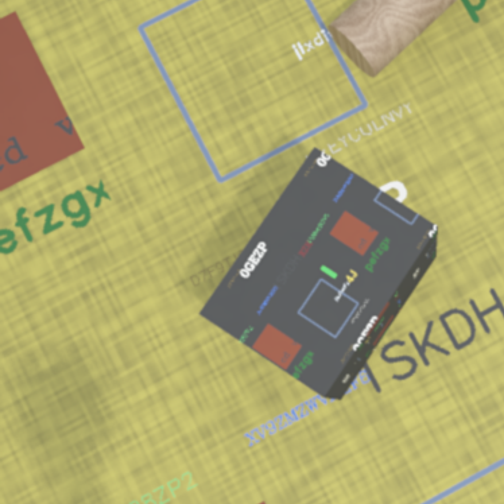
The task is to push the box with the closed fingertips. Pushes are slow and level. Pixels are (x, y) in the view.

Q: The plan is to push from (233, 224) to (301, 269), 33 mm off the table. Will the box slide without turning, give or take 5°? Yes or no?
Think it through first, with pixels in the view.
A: In the view, it goes mostly right.
The center of mass is at (328, 282). Projected to the push's height, it's at (331, 286).
The push's line passes through the center of mass.
Pushing right, through the center of mass, slides it with almost no turn.
Answer: Yes
